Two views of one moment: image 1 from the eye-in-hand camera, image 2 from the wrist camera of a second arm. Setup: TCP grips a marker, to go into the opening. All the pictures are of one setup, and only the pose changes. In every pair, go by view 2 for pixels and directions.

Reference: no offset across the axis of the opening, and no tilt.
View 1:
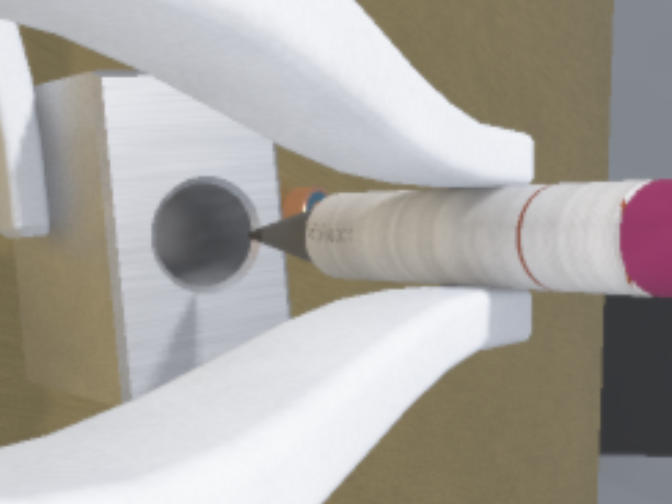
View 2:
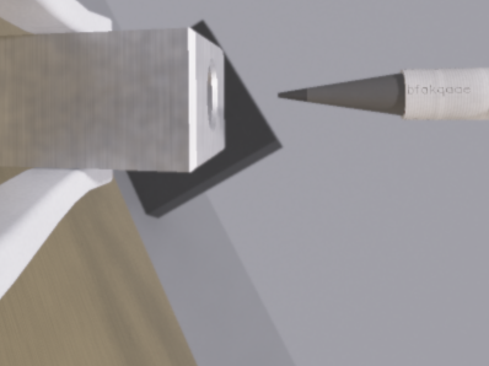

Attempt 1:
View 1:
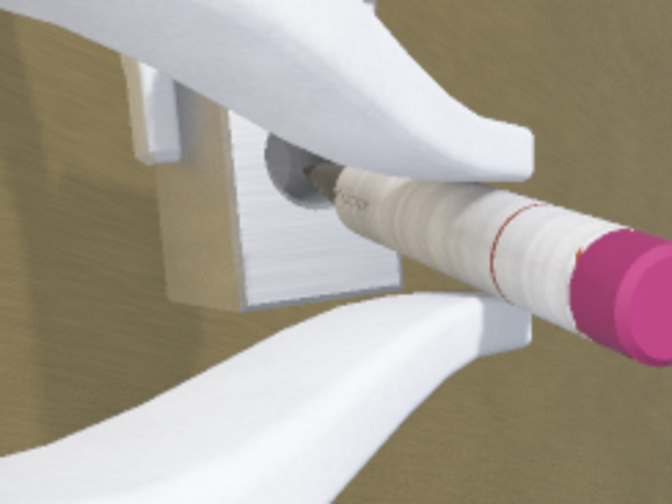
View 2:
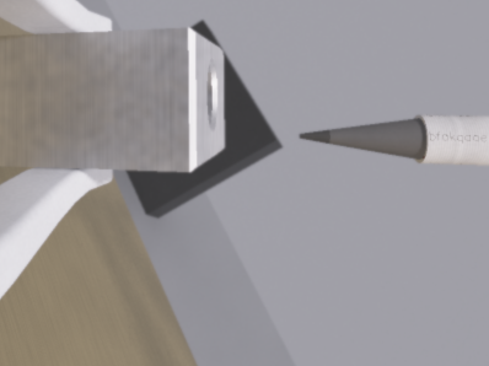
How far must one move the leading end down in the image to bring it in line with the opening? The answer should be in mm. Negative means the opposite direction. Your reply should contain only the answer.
-11.0
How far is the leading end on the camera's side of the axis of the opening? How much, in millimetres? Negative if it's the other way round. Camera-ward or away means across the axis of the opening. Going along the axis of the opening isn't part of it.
-3.1
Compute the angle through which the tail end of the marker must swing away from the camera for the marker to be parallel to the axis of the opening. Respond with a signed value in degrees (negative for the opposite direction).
-10
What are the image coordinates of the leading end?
x=299, y=136
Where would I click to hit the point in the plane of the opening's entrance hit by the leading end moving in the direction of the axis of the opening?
x=214, y=135

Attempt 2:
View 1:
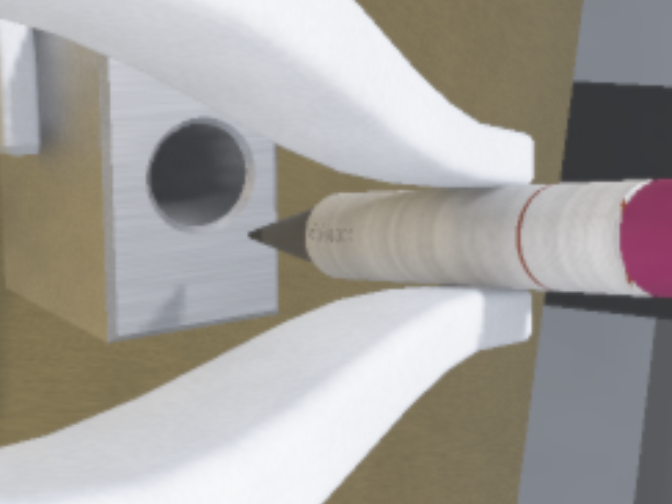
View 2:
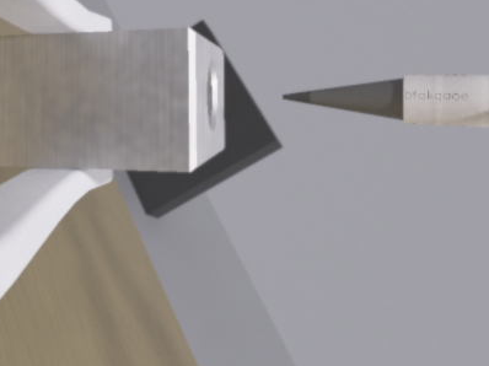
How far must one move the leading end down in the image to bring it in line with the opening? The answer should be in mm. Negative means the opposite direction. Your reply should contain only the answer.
-0.5
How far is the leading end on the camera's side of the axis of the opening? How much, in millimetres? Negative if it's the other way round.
-7.7
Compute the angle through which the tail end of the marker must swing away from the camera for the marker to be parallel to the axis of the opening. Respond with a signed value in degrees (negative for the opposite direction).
+9
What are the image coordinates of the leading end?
x=282, y=96
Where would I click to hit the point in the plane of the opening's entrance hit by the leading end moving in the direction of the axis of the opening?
x=216, y=97
